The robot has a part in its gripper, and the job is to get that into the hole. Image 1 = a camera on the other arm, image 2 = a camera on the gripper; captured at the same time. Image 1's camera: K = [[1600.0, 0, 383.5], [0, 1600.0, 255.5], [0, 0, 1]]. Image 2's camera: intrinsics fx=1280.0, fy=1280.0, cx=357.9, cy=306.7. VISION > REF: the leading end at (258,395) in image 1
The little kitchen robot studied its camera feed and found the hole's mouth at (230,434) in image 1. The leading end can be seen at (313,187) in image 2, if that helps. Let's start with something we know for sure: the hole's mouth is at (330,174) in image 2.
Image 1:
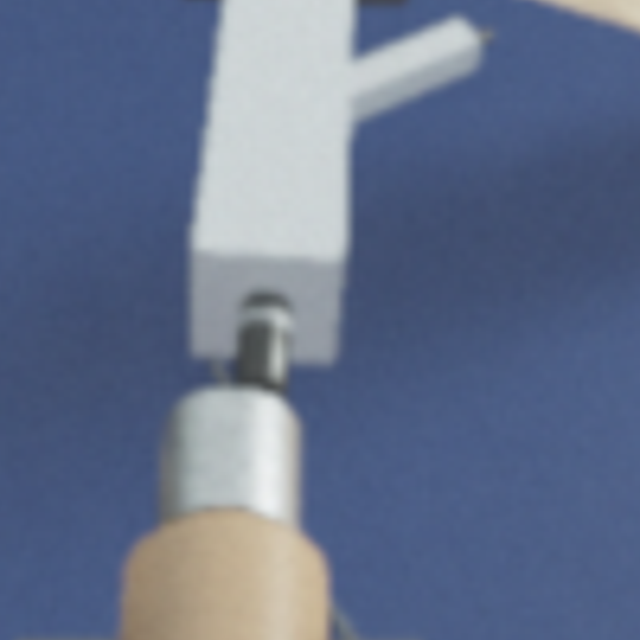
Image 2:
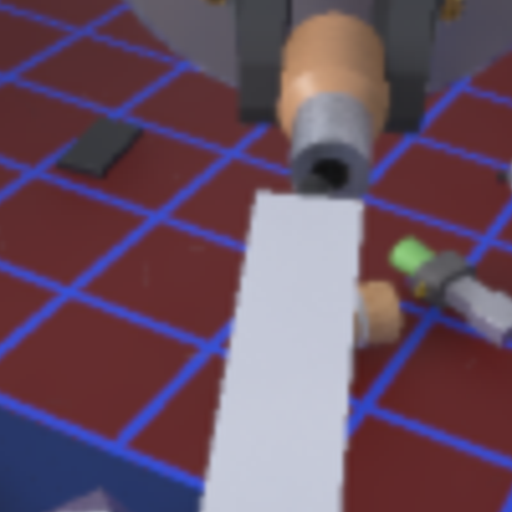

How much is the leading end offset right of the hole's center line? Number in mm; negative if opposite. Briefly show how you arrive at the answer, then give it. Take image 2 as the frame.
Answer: Leading end at (313,187), hole at (330,174)
Gap along the axis ≈ 3.0 mm
Pushed straight in, it lands at (314,170)
Its miss has a component of 16.9 px left
Scale that way ≈ 9.86 px/mm
Offset = 16.9 / 9.86 = 1.7 mm
Answer: -1.7
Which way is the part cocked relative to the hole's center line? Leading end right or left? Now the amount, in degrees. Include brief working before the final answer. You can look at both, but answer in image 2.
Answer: Leading end at (313,187)
30 mm back along its center line: (286,409)
If it were straight, that would be at (302,410)
The difference has a component of 16.6 px left
At about 12.15 px/mm, that's 16.6 / 12.15 = 1.4 mm
Its back end leans asin(1.4 / 30) = 3° that way, so its leading end points right
Answer: Right, 3 degrees
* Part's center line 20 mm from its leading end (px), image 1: (275,191)
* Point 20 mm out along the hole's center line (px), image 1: (237,222)
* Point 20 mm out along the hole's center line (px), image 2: (326,308)
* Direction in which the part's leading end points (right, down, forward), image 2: [0.05, -0.68, 0.74]
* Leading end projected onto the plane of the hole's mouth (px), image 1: (258,430)
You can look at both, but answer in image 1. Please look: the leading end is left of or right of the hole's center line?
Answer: Right
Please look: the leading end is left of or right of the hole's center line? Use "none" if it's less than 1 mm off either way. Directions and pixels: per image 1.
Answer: Right
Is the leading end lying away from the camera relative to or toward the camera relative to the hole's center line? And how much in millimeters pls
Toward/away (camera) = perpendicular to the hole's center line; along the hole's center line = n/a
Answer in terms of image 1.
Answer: Toward, 0.5 mm
